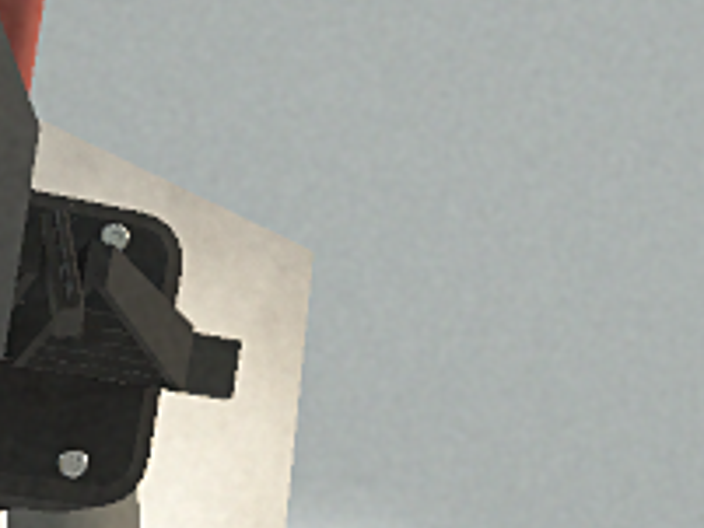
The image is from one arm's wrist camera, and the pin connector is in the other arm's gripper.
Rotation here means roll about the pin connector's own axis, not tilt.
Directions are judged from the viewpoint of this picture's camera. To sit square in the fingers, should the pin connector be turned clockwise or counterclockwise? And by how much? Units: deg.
clockwise, 19°
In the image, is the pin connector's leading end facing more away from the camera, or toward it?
toward
